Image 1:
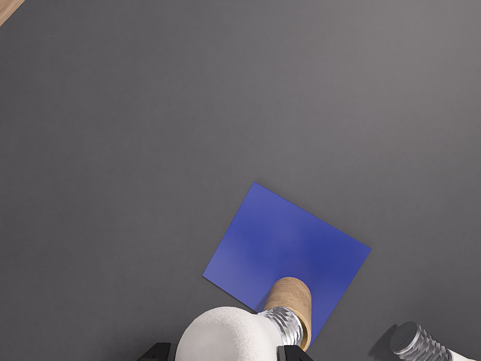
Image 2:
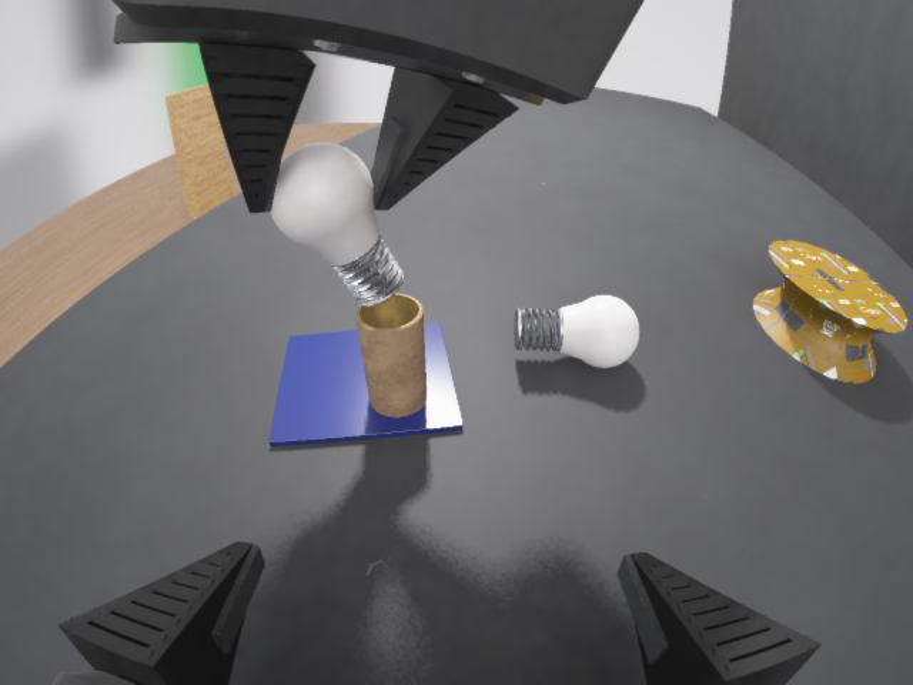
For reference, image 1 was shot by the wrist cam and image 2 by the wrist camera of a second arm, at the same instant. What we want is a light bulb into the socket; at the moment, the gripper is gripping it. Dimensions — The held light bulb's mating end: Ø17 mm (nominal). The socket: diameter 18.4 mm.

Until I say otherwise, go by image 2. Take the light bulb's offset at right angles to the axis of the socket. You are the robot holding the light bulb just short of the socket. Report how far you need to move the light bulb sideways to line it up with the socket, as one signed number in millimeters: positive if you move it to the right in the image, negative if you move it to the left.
+1.8 mm

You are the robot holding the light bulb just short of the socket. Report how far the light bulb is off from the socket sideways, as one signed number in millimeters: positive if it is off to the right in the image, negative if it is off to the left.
-1.8 mm

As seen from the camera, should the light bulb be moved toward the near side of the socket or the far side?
near

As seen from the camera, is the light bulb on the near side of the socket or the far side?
far

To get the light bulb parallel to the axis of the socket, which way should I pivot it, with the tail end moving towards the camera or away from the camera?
Away

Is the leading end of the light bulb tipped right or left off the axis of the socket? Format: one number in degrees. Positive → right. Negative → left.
23

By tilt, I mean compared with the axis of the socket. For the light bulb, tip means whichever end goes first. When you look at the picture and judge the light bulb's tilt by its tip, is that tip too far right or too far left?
The tip is too far right.
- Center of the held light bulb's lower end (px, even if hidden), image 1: [283, 329]
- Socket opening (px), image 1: [283, 333]
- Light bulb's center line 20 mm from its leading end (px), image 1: [255, 345]
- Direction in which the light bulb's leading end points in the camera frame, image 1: [0.58, 0.14, 0.81]
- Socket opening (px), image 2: [389, 310]
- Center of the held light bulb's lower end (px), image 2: [381, 288]
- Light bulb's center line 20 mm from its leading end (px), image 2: [348, 238]
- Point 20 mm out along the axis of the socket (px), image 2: [383, 252]
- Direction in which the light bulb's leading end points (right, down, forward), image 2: [0.38, 0.65, 0.66]
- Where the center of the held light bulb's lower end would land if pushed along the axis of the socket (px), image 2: [382, 304]
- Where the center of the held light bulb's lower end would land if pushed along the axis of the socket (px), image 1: [284, 322]
